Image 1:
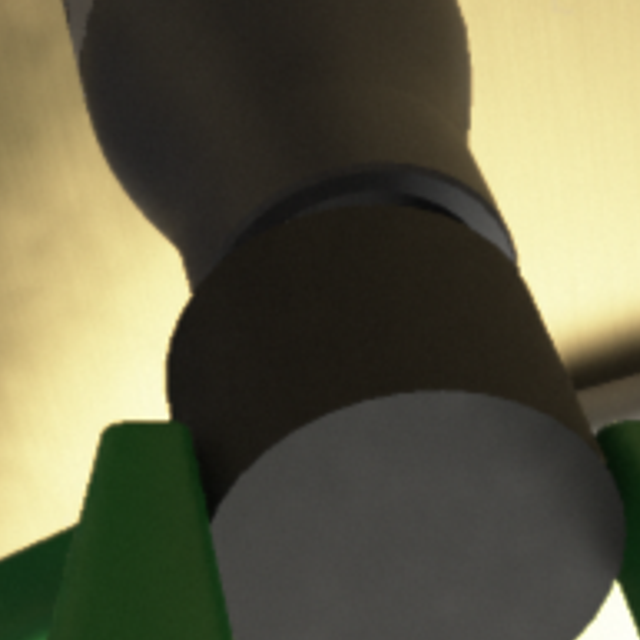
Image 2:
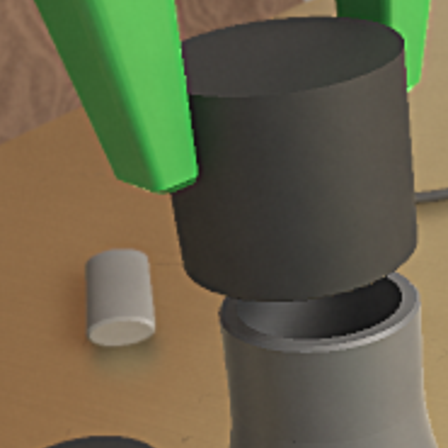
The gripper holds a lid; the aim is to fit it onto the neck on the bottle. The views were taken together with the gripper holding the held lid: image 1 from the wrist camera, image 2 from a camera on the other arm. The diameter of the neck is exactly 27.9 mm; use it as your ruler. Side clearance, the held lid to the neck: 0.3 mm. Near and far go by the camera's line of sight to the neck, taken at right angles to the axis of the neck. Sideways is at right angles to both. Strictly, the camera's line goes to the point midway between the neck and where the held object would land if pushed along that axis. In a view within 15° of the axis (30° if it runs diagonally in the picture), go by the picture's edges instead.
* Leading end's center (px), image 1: (351, 363)
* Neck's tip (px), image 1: (360, 304)
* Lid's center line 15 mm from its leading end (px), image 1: (384, 474)
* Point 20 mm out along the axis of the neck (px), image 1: (413, 446)
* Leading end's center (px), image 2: (300, 248)
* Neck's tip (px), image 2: (319, 300)
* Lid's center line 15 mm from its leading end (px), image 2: (286, 138)
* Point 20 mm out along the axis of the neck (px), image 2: (307, 158)
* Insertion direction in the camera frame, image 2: [0.06, 0.83, 0.56]
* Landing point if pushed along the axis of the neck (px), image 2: (305, 307)
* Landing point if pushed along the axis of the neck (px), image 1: (330, 305)
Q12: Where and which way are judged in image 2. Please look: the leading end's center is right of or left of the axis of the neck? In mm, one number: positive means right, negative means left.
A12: -1.9
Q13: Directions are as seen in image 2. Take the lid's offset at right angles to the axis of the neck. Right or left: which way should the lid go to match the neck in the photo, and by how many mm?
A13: Right, 1.9 mm
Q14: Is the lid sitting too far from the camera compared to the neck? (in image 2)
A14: No
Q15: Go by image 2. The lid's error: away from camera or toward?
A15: Toward the camera.
